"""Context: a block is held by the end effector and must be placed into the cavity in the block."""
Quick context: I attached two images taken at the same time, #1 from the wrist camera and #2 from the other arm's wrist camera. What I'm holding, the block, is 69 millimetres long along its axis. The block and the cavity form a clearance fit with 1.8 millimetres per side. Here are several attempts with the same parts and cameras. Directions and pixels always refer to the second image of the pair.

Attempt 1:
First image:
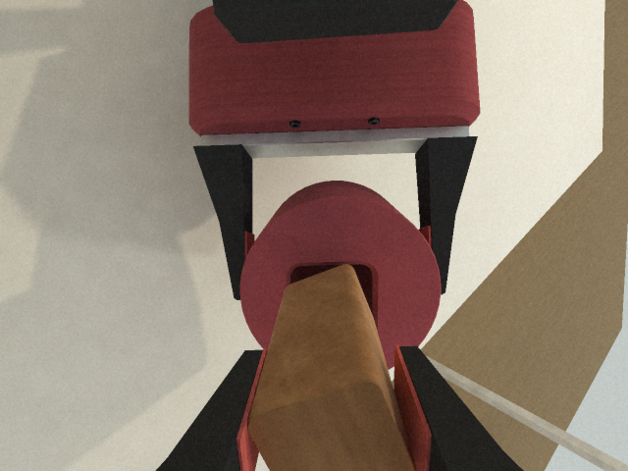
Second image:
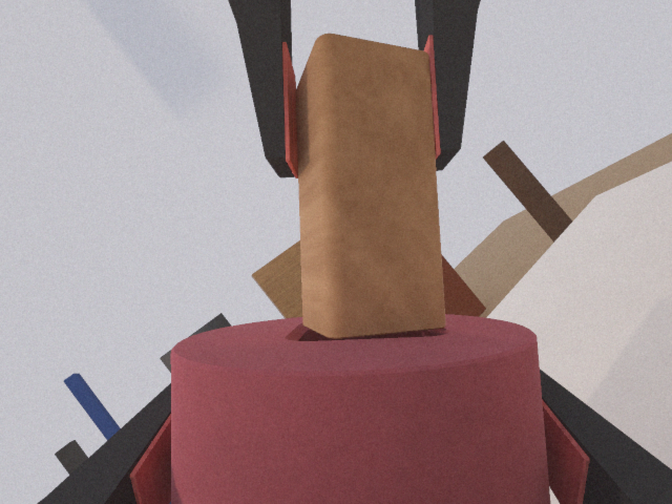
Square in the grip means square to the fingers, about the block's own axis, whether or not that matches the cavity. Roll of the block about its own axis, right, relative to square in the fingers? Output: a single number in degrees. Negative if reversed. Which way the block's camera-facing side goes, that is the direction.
19.9
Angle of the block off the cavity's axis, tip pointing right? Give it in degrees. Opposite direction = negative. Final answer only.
0.0
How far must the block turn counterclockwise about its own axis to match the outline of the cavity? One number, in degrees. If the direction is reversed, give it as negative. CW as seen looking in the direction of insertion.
-19.9
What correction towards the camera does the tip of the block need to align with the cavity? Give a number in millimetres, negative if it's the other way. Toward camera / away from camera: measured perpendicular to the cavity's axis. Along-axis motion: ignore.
0.3
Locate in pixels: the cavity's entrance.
(365, 327)

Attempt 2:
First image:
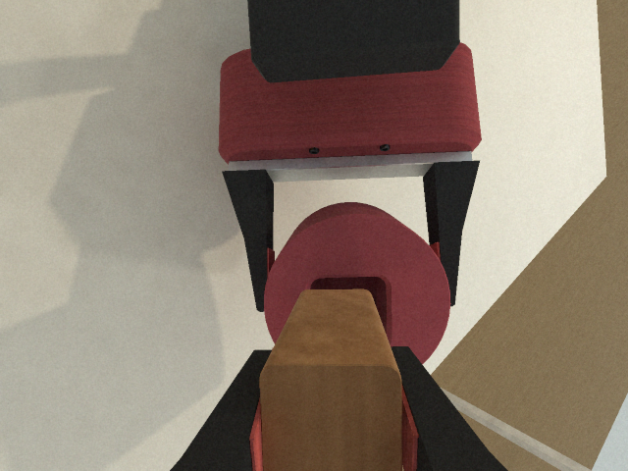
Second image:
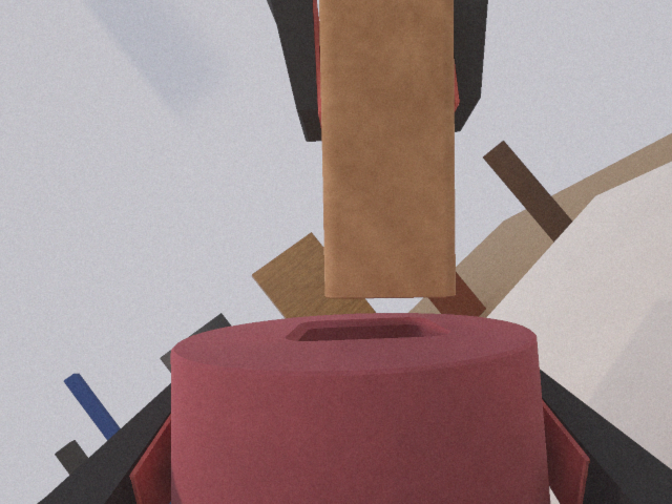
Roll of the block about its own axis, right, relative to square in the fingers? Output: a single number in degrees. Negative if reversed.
-0.7
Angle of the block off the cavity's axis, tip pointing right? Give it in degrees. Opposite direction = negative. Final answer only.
-1.8
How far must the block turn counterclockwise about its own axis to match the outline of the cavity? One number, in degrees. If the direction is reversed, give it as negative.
0.9
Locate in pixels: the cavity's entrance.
(365, 327)

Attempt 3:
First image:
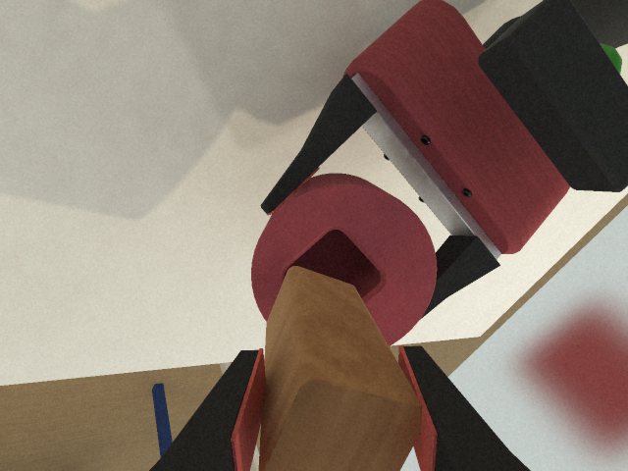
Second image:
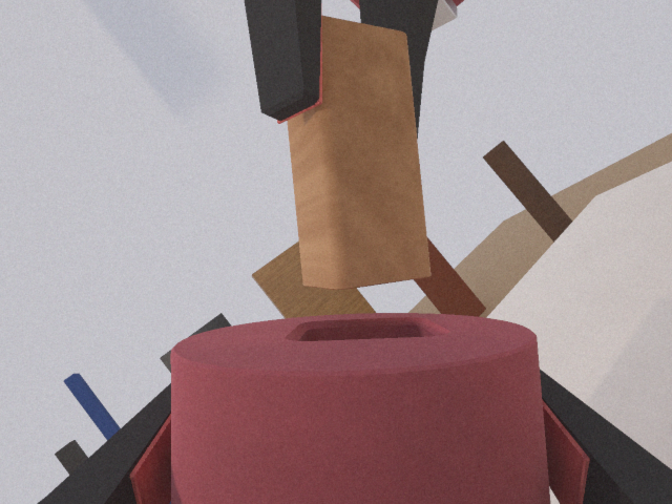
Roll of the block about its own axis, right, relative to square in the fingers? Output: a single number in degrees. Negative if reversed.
-24.4
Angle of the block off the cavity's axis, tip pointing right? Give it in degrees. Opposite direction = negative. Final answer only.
3.1
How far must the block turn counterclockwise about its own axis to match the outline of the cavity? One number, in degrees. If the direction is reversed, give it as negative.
-25.5
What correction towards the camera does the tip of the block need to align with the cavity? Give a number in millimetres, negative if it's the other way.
12.7
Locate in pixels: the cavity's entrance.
(365, 327)

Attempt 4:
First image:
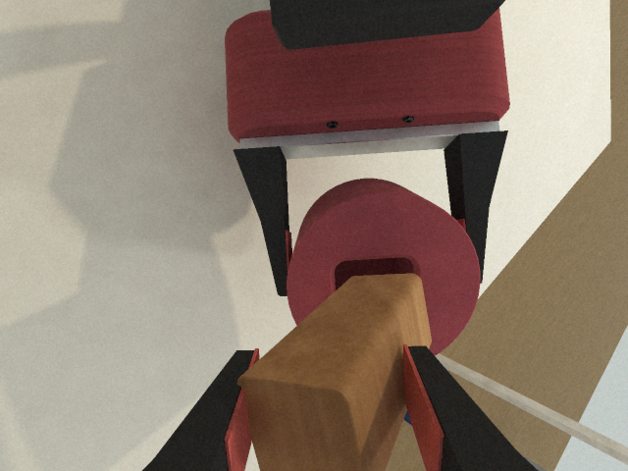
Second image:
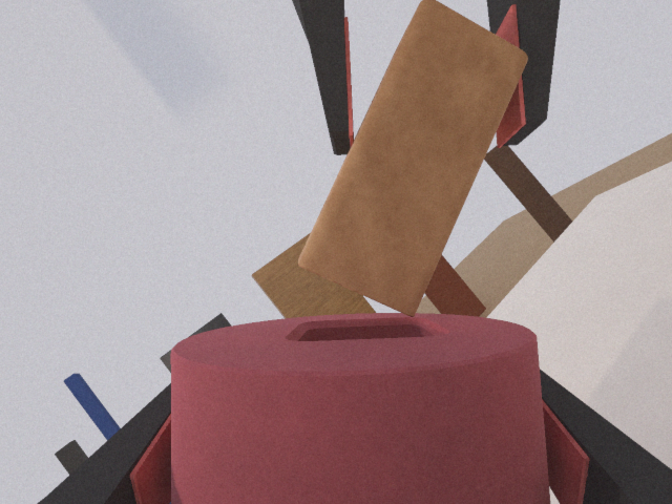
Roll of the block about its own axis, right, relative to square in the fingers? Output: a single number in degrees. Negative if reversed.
11.3
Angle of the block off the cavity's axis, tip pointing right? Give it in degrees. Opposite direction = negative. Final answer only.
-27.0
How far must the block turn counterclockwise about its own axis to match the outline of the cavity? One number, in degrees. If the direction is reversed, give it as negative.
-9.5
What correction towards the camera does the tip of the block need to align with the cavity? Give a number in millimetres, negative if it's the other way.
0.4
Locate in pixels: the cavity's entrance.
(365, 327)

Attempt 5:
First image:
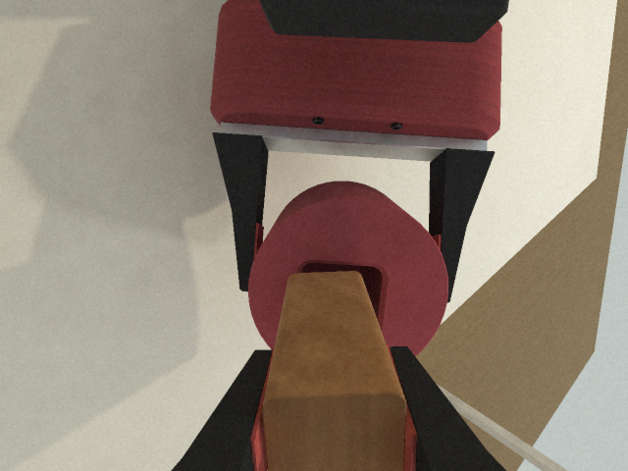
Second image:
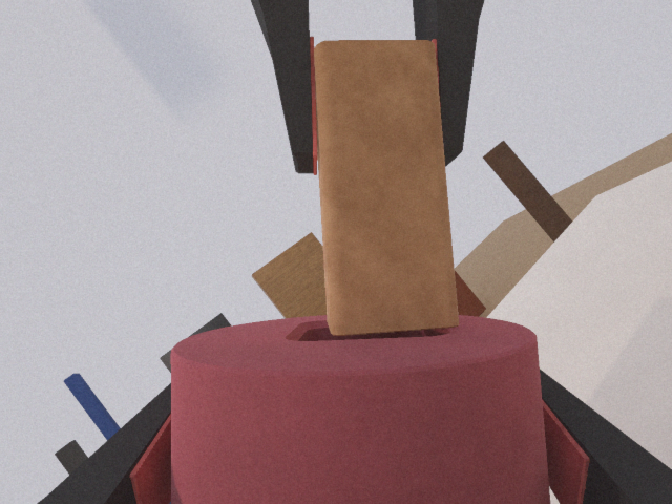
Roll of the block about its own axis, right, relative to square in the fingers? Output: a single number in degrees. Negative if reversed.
0.0
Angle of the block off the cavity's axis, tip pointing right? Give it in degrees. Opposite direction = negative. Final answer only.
1.2
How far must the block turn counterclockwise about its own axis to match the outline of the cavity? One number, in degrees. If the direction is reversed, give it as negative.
-5.6
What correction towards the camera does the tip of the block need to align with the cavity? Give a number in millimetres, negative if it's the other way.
1.1
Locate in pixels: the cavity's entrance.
(365, 327)
